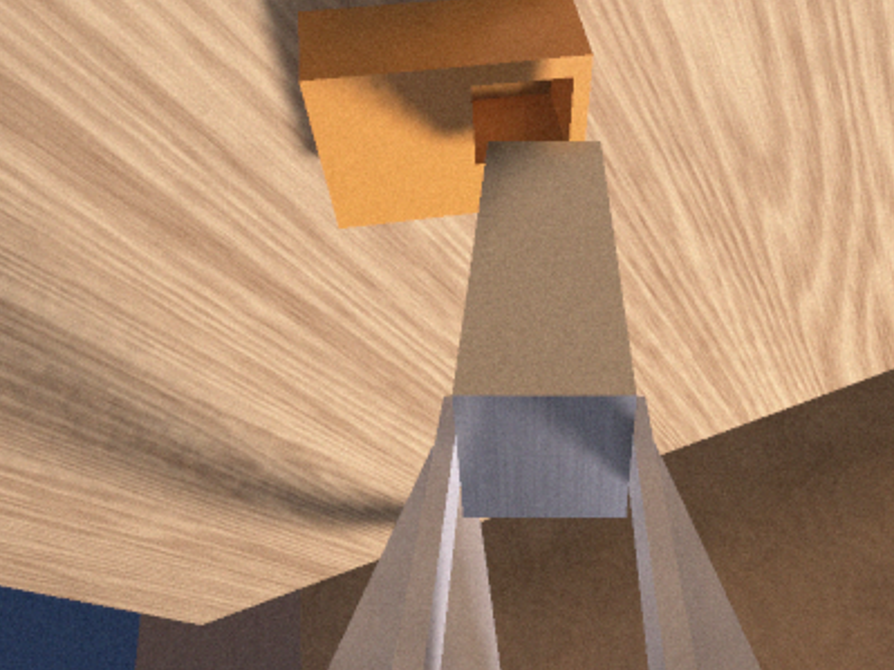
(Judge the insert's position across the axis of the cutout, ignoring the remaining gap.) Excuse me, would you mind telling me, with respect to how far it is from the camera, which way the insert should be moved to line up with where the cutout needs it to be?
Farther from the camera
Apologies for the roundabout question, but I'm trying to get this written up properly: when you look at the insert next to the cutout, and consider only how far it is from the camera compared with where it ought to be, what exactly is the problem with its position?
It's too close to the camera
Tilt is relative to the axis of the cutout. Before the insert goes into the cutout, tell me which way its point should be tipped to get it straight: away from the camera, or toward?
Toward
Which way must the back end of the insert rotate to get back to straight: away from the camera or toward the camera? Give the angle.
Away from the camera, 20°
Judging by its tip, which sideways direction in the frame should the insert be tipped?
Left
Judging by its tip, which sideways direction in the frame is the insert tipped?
Right
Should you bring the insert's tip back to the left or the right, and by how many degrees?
The left, 7°
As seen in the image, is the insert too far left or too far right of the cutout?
Too far right
